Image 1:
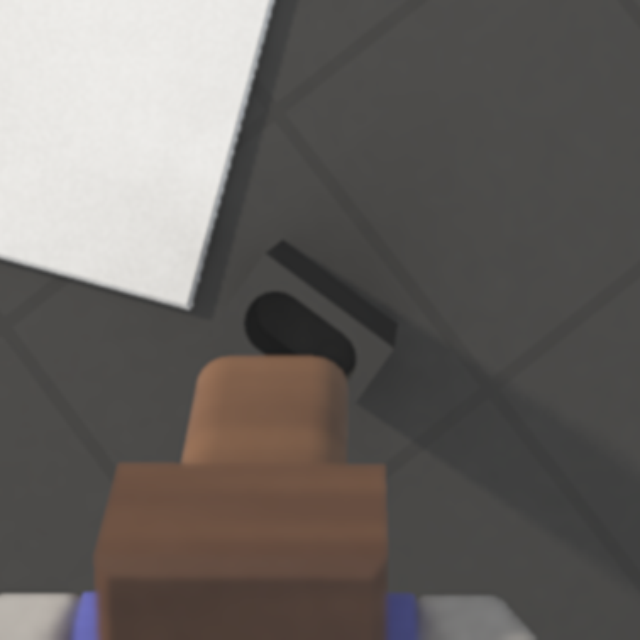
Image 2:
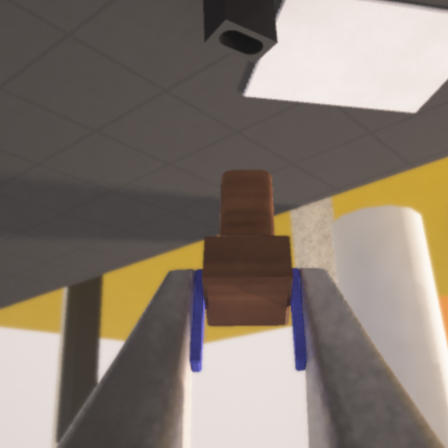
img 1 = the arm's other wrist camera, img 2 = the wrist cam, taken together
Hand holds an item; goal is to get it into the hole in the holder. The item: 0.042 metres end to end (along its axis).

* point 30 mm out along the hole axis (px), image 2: (246, 127)
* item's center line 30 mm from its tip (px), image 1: (252, 583)
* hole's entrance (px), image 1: (300, 341)
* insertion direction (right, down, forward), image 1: [0.03, 0.08, 1.00]
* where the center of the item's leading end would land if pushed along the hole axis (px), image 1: (308, 324)
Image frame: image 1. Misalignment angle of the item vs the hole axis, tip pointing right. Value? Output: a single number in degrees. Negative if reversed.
-2
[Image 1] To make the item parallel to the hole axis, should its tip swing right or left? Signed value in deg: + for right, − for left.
2
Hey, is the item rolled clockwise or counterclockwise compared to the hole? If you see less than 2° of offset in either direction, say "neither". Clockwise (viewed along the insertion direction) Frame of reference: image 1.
counterclockwise
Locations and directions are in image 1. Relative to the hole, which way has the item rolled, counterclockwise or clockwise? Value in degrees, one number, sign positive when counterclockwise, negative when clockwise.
35
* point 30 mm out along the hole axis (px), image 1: (276, 381)
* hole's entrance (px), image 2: (241, 42)
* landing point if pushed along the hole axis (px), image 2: (238, 47)
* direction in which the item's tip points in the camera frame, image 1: [-0.01, -0.26, 0.97]
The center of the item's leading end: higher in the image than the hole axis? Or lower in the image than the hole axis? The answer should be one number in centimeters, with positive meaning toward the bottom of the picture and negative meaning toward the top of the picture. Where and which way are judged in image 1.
-0.20
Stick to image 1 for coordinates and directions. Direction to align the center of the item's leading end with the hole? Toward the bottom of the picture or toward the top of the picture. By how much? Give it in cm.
down, 0.20 cm
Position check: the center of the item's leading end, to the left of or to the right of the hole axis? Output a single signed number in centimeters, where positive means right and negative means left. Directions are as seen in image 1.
0.10
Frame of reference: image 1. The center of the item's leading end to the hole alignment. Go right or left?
left
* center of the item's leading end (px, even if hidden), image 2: (246, 176)
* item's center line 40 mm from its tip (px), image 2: (247, 299)
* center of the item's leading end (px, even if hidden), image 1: (272, 384)
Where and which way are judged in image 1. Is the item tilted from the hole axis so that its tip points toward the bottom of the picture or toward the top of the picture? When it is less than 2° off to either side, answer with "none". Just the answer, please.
up
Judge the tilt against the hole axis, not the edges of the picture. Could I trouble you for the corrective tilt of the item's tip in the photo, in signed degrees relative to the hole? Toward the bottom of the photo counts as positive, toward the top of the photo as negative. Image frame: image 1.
+20°
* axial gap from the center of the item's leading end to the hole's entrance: 4.46 cm
